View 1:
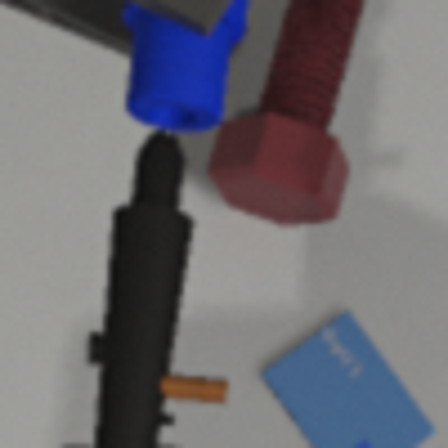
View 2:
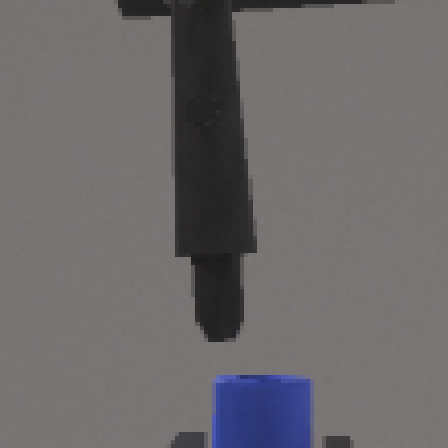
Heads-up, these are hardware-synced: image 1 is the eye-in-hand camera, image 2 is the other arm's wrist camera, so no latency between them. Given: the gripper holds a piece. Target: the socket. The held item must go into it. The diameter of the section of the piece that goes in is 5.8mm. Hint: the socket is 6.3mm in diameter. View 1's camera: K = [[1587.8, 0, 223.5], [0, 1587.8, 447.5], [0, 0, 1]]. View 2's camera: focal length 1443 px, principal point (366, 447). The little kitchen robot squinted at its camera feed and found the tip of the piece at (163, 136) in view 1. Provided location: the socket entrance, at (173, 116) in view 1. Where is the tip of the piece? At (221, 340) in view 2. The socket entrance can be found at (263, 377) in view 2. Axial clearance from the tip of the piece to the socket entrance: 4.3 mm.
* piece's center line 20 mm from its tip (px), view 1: (143, 298)
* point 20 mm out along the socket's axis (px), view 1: (153, 277)
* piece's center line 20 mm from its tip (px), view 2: (211, 170)
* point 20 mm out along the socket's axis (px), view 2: (266, 208)
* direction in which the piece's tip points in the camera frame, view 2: [0.05, 0.99, 0.12]
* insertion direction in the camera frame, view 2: [-0.03, 0.99, 0.13]
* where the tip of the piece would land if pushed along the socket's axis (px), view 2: (221, 376)
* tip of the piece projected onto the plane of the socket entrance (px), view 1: (167, 101)
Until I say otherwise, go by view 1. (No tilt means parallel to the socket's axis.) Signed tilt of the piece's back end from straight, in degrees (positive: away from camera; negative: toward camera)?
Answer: -4.5°
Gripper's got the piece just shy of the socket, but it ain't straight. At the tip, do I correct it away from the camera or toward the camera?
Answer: Toward
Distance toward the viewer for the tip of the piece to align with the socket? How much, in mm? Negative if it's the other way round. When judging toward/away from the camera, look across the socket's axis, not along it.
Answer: -5
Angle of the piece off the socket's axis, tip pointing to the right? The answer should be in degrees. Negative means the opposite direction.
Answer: 0.0
